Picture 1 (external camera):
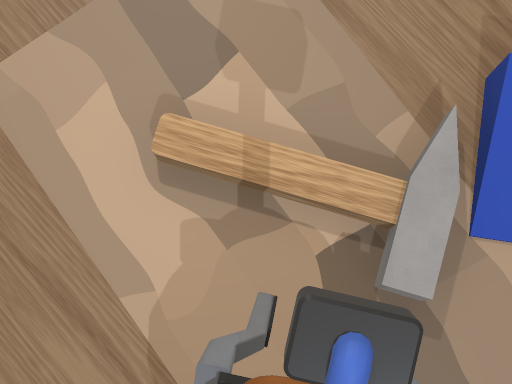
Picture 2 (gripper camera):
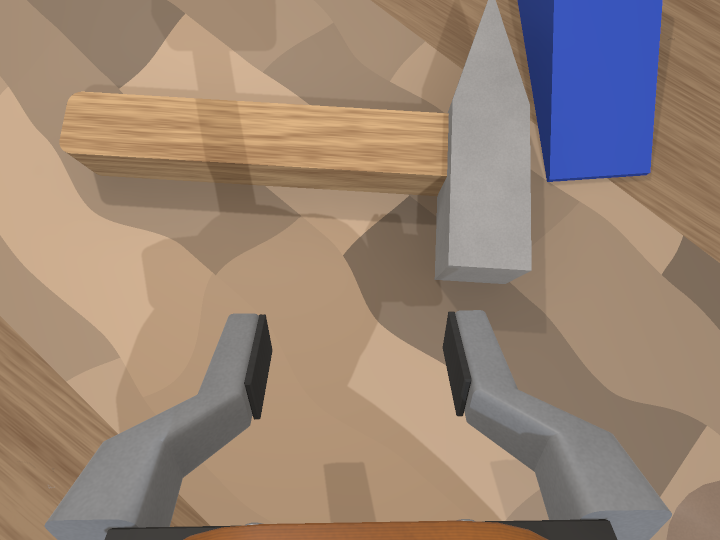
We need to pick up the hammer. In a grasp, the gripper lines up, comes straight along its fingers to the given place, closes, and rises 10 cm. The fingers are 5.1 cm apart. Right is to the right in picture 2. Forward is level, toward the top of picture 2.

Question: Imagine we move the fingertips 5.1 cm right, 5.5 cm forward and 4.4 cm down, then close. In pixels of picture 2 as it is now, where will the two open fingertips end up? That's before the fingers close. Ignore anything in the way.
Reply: [420, 204] and [545, 202]

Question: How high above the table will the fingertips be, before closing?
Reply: 1.9 cm

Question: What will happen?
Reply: It's held firmly, and lifts cleanly.

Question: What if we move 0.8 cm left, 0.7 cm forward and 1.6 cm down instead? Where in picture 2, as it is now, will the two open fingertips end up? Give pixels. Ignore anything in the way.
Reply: [255, 312] and [410, 309]

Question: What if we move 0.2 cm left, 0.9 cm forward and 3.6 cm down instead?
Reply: [283, 312] and [420, 310]

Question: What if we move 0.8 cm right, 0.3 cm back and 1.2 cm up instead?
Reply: [292, 339] and [484, 336]

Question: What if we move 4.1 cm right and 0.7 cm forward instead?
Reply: [409, 307] and [582, 305]
